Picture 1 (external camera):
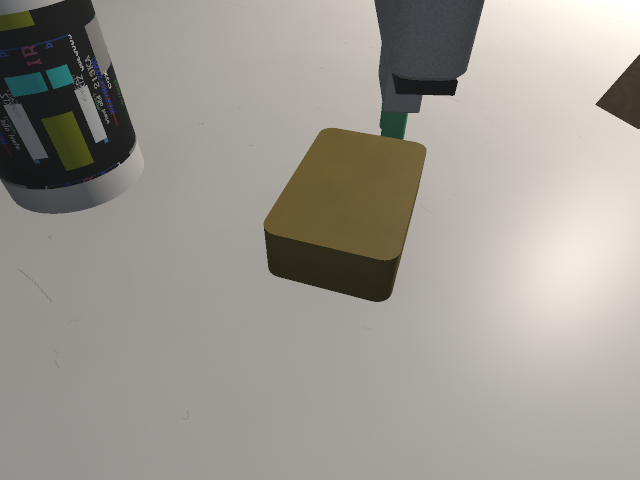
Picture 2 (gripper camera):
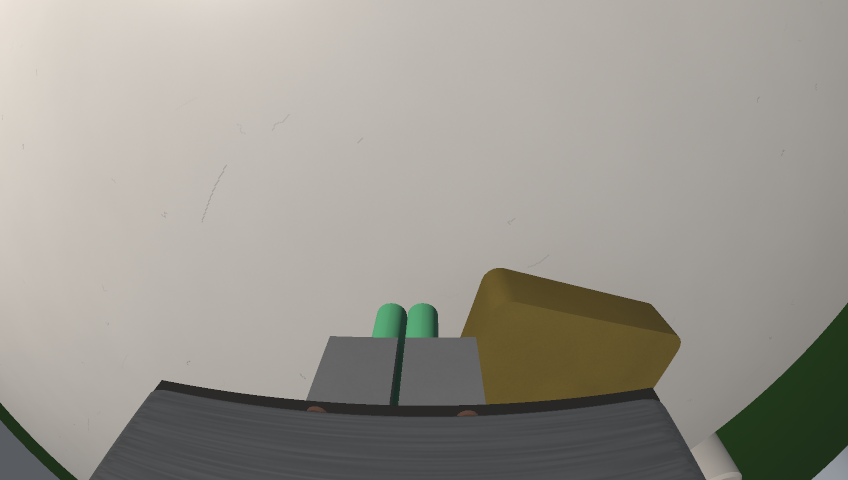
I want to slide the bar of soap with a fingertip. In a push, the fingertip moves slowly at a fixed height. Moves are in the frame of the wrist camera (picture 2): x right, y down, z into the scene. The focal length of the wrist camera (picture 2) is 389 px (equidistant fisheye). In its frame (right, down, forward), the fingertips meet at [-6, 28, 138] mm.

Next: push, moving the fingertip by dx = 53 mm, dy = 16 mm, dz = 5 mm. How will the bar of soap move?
It slides along with almost no turn.

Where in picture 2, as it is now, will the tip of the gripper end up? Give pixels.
[543, 352]

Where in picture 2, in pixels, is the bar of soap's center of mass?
[565, 358]

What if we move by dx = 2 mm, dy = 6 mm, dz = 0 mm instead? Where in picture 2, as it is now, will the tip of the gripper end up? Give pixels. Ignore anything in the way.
[413, 333]

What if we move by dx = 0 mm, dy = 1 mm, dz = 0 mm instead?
[407, 320]

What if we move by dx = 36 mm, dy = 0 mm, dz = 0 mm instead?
[505, 316]

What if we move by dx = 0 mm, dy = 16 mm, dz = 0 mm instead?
[407, 359]
